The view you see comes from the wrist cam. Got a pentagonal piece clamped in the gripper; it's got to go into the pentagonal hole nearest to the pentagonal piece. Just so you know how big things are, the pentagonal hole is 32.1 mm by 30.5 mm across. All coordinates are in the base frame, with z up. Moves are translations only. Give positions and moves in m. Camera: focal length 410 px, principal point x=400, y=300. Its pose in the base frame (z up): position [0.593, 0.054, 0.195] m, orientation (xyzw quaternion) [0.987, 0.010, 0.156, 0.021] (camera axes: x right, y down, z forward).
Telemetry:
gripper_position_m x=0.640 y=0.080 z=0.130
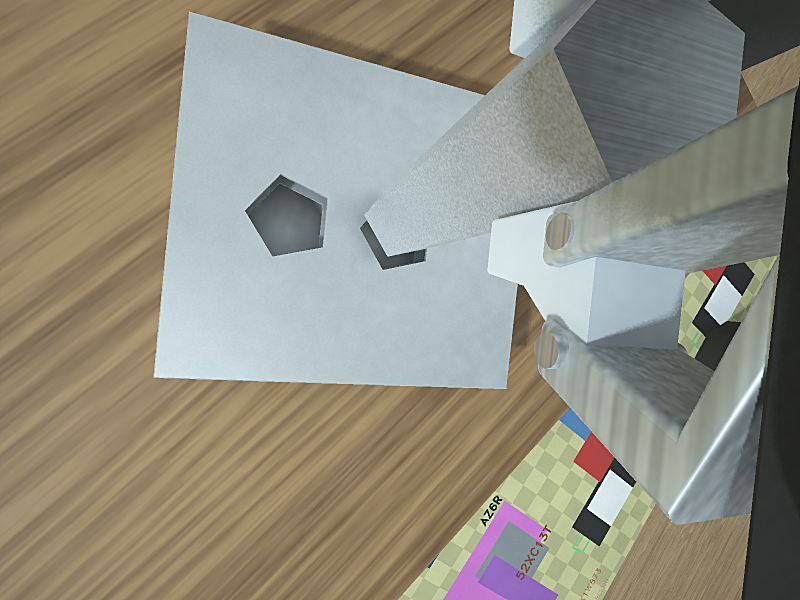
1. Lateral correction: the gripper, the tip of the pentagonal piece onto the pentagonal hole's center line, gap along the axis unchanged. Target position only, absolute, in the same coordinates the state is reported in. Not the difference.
x=0.642 y=0.076 z=0.130
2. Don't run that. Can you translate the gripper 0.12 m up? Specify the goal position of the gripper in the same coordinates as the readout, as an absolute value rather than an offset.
x=0.640 y=0.080 z=0.250
